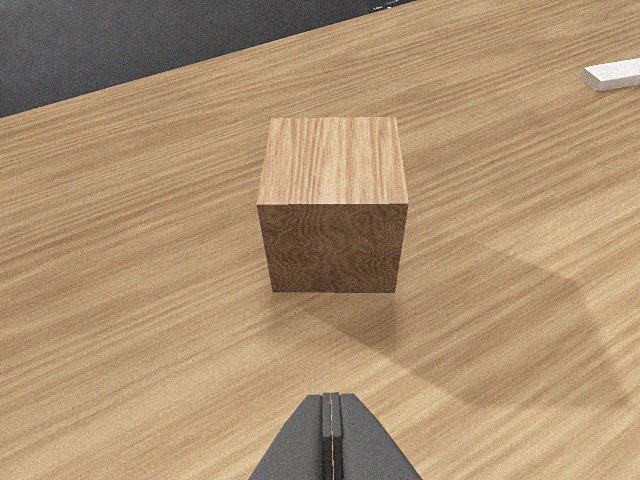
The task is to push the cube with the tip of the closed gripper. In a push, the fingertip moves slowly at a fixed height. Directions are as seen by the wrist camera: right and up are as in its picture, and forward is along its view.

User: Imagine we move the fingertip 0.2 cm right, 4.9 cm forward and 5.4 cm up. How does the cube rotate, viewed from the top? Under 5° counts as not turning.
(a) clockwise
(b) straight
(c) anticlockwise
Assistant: b

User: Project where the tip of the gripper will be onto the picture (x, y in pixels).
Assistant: (332, 238)

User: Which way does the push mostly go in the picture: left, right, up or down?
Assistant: up
